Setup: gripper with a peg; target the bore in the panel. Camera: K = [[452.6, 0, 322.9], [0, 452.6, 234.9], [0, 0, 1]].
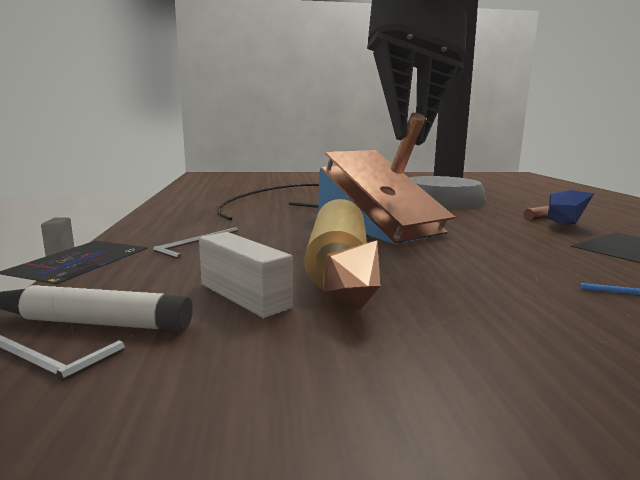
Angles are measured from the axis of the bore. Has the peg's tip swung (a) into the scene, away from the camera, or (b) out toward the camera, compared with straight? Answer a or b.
a
